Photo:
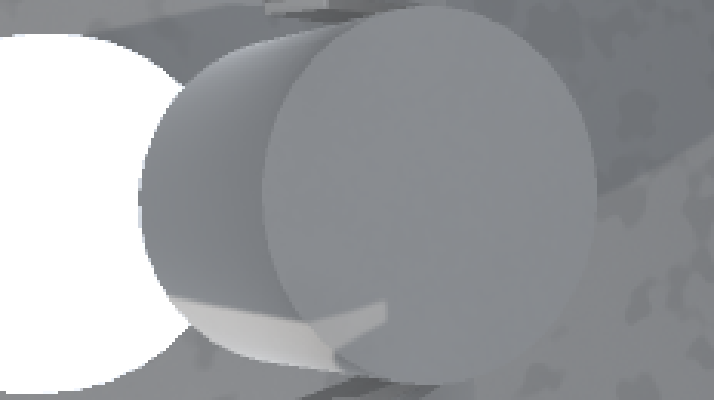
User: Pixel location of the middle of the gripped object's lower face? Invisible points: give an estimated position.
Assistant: (296, 200)
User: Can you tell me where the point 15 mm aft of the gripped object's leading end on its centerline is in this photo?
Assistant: (389, 195)
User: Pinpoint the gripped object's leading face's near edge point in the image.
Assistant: (137, 207)
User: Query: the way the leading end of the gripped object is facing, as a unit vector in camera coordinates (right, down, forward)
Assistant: [-0.58, 0.08, 0.81]
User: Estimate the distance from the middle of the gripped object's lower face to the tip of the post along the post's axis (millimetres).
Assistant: 16.6 mm
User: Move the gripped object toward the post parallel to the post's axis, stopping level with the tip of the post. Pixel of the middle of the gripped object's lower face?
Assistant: (213, 203)
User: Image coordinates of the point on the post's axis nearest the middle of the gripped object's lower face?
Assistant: (304, 200)
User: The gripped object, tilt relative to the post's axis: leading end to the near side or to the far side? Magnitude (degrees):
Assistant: 0 deg
